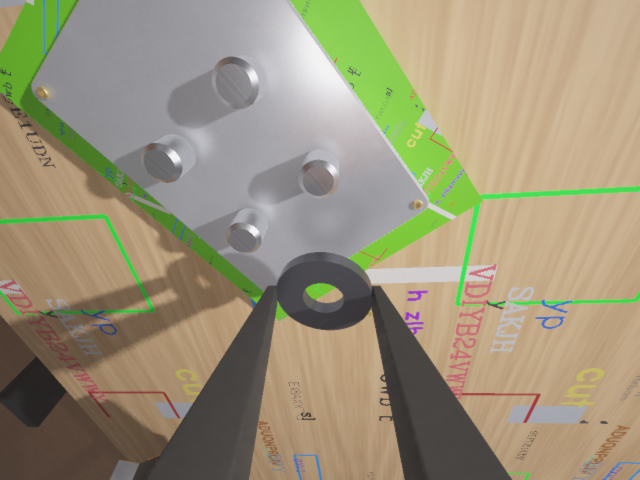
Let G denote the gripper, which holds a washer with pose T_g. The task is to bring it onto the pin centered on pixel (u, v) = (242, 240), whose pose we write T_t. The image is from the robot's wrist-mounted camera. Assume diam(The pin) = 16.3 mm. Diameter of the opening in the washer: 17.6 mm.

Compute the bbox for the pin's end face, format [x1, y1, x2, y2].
[228, 228, 256, 251]

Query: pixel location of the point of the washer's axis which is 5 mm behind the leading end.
[323, 296]

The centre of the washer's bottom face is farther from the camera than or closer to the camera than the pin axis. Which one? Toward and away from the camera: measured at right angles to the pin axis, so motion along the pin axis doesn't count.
Farther

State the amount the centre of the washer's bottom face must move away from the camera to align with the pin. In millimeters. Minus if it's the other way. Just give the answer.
-6.4

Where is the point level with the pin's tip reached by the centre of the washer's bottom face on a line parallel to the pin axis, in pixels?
[325, 273]

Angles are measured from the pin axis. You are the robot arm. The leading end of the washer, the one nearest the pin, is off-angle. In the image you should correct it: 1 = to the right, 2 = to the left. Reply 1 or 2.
2

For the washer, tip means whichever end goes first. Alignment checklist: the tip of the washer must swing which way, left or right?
left

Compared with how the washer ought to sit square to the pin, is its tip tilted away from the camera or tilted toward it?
Toward it

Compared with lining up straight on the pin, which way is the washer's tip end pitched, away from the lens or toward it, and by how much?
Toward the lens, 4.1°

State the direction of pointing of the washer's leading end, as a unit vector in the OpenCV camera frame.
[0.13, -0.57, 0.81]

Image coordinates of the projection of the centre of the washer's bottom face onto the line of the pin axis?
[235, 254]

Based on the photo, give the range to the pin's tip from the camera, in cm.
14.2 cm

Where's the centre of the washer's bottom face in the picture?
[324, 288]
